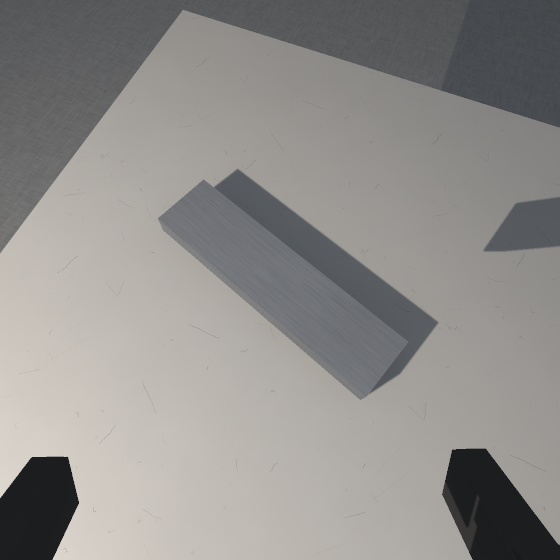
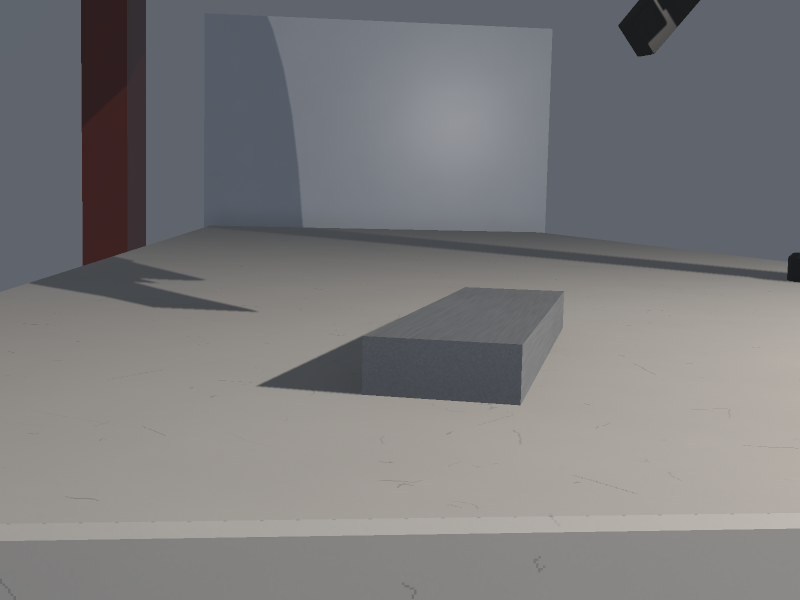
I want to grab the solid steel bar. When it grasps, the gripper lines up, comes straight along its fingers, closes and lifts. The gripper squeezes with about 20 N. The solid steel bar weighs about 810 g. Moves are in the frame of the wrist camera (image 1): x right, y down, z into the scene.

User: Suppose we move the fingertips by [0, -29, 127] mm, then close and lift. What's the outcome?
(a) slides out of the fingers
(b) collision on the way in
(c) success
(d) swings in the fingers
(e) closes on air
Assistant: b
